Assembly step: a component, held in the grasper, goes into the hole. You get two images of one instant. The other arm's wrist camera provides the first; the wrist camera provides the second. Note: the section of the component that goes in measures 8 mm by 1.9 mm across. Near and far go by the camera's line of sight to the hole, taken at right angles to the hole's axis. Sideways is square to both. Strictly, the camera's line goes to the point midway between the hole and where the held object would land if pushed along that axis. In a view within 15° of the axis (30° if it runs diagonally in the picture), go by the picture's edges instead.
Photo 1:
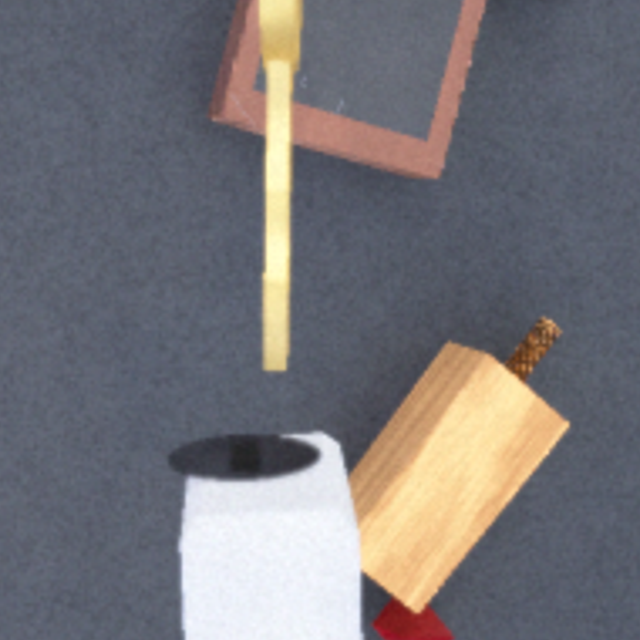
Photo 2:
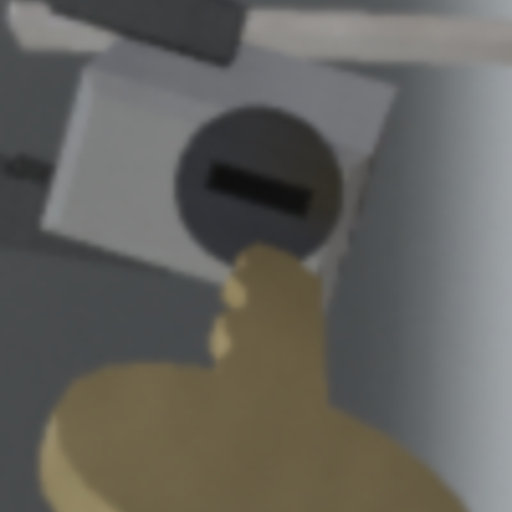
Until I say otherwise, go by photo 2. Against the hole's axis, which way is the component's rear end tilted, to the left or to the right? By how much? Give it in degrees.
right, 8°

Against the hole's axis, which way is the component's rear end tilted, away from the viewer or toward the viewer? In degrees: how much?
away, 1°

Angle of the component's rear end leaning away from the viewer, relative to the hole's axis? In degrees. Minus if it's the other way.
1

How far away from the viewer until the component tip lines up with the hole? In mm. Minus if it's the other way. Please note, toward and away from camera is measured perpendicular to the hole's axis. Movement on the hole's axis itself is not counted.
-3

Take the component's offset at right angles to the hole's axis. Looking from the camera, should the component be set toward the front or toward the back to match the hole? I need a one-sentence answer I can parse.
It should be set toward the front.
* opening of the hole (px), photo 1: (244, 456)
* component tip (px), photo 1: (275, 368)
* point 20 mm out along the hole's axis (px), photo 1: (237, 239)
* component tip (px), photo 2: (269, 259)
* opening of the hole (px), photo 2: (258, 189)
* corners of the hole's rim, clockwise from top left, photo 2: (212, 159), (313, 190), (305, 219), (203, 188)
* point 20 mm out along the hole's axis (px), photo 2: (221, 255)
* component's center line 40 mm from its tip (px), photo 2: (263, 492)
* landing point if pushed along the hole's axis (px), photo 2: (281, 234)
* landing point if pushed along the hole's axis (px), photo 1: (278, 446)
